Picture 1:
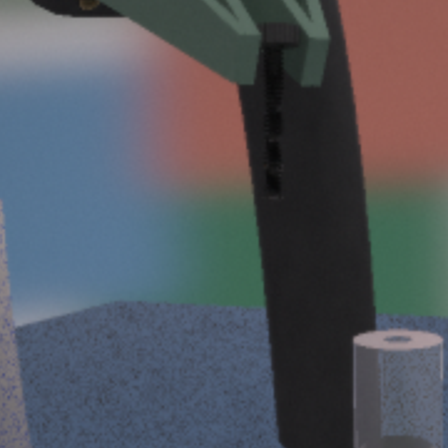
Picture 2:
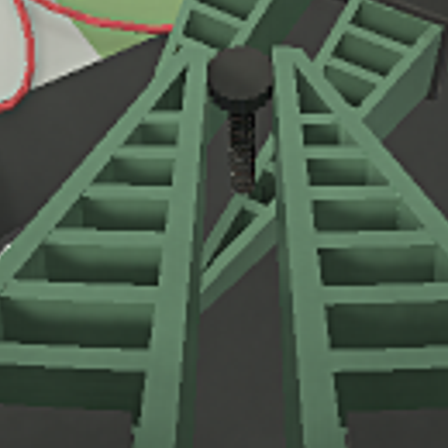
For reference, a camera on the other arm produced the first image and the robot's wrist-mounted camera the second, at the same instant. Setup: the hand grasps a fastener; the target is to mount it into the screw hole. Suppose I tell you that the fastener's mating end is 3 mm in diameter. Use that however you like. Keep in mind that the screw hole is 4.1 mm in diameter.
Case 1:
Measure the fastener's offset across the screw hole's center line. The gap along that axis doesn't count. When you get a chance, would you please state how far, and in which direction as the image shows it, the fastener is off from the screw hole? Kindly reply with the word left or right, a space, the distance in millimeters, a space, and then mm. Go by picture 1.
left 17.4 mm

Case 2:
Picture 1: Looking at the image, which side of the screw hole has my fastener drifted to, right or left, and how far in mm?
Left, 17.4 mm
